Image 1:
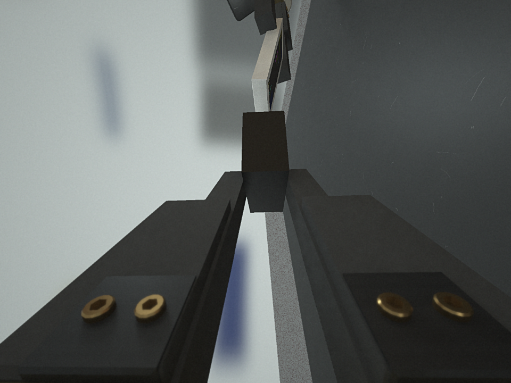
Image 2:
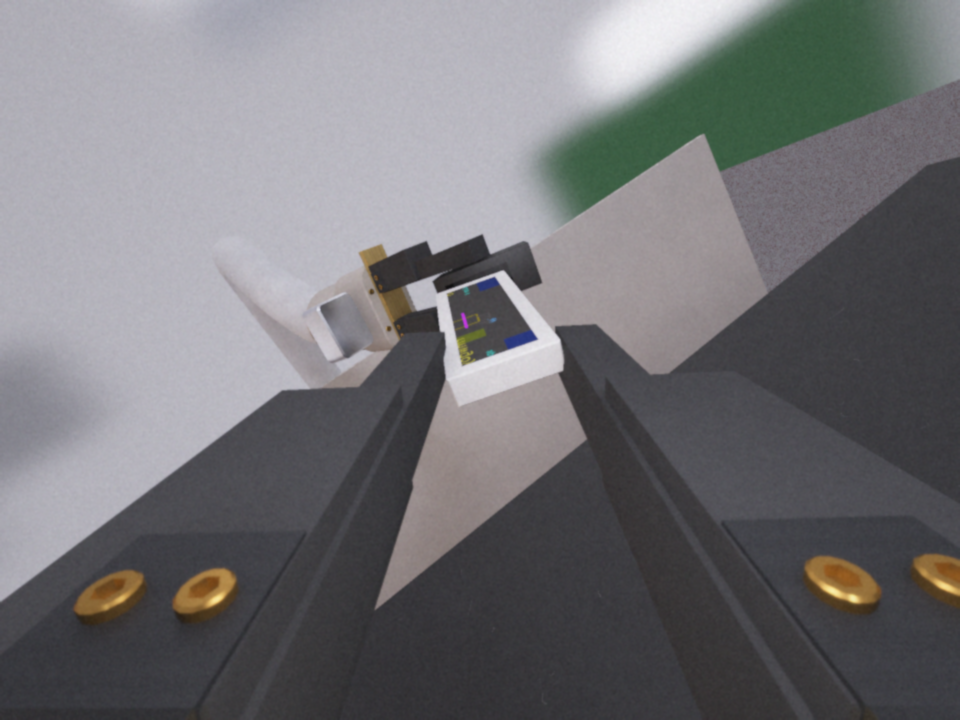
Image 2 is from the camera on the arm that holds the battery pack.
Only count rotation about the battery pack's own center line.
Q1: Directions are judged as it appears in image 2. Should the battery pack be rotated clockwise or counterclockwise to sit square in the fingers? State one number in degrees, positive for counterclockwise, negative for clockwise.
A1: -14
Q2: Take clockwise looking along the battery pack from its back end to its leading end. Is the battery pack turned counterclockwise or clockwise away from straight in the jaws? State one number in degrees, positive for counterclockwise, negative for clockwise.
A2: +14
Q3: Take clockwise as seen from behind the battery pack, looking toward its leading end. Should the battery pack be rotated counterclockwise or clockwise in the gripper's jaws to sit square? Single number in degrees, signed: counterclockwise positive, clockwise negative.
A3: -14
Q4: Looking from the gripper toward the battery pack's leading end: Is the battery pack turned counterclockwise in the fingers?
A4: yes
